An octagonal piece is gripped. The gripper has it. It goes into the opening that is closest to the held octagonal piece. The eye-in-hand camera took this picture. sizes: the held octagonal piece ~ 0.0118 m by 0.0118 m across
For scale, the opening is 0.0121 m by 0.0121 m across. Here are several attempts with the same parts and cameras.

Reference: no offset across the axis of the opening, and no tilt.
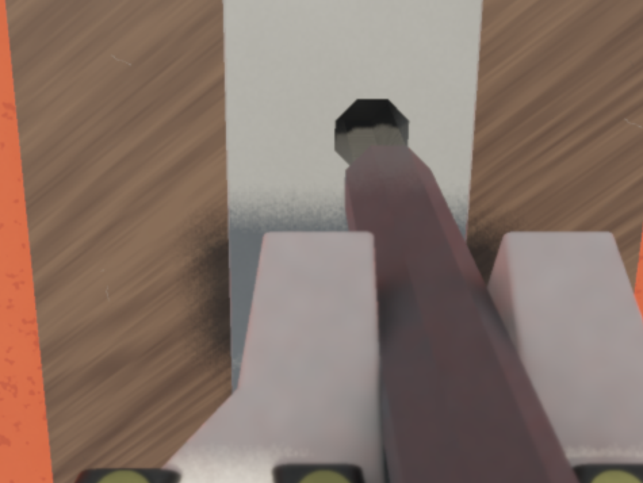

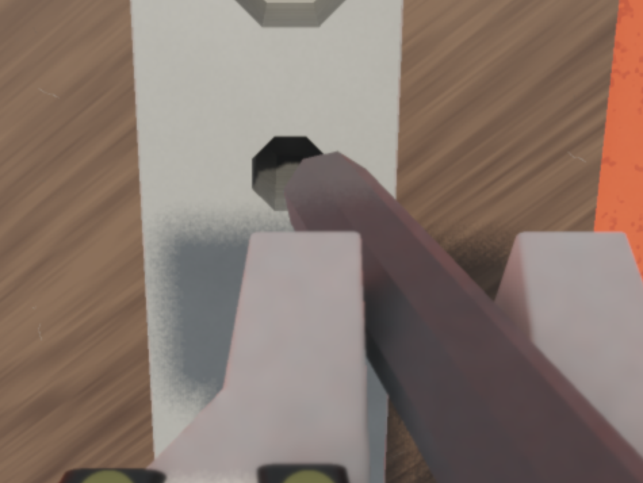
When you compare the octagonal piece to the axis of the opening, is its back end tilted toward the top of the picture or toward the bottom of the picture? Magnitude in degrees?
0 degrees
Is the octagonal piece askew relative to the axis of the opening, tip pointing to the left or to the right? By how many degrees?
9 degrees left
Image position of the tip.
[328, 195]
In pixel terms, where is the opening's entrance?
[290, 174]
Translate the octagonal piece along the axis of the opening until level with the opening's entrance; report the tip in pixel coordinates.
[323, 158]
